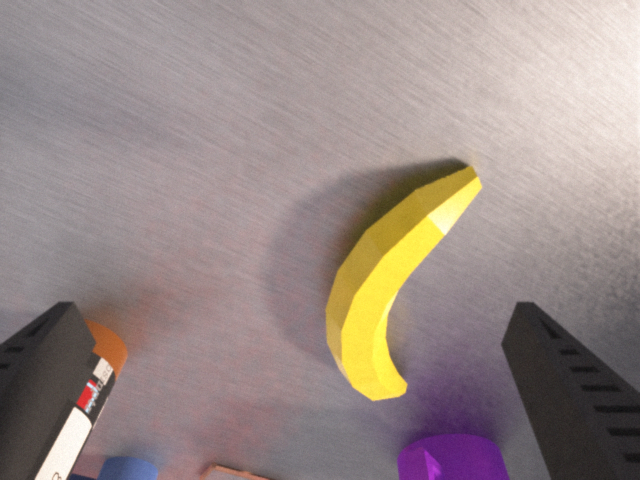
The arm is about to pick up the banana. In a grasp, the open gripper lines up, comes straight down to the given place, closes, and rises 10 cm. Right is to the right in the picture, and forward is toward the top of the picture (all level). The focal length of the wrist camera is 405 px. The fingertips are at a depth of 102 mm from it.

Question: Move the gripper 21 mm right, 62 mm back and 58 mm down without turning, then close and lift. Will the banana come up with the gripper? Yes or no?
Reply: Yes

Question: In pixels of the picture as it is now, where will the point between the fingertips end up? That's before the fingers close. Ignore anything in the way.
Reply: (353, 317)

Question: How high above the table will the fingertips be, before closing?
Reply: 8 mm
